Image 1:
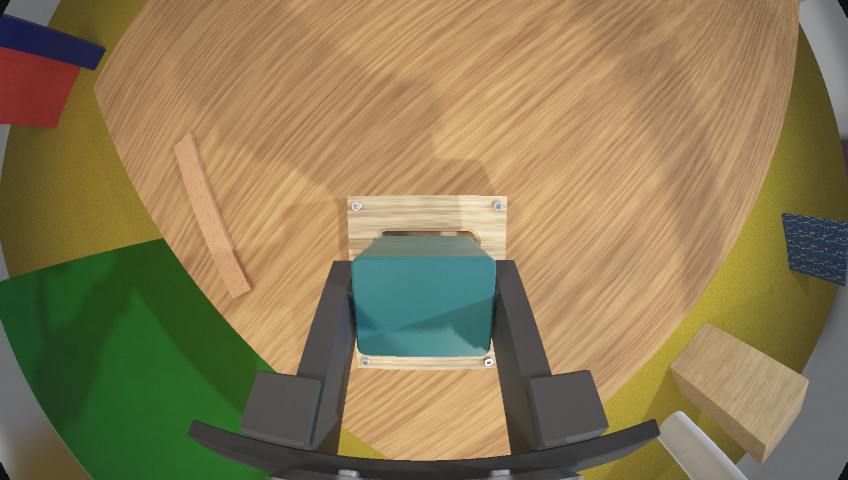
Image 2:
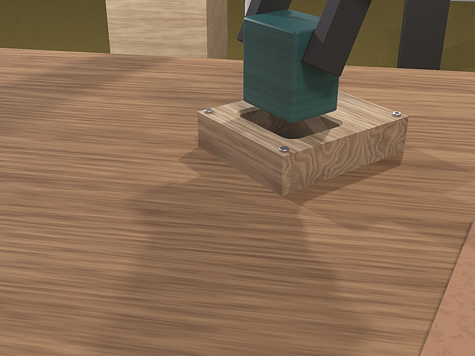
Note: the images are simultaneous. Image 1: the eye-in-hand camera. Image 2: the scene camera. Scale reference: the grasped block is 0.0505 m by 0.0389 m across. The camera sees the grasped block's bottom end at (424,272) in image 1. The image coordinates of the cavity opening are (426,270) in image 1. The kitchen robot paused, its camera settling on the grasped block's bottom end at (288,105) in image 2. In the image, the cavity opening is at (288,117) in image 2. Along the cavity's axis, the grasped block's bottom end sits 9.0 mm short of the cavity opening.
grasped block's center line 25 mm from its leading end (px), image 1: (424,286)
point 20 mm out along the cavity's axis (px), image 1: (427,280)
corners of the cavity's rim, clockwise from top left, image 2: (235,112), (286,99), (343,123), (290,139)
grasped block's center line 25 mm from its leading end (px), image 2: (290,67)
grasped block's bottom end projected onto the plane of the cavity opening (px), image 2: (288,118)
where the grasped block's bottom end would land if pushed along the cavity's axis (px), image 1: (424,268)

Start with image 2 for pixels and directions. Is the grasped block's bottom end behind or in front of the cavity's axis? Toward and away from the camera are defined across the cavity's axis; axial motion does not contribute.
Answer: in front

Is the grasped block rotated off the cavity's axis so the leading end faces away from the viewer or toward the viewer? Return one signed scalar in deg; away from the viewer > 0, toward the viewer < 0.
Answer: 0

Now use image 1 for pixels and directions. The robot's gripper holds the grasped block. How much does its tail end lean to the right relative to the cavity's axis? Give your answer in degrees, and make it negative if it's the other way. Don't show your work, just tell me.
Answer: 0

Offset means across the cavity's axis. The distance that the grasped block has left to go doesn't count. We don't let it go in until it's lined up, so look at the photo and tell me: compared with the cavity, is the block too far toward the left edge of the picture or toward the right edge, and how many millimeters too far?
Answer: Toward the left edge, 1.3 mm

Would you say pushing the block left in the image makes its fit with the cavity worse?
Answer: Yes
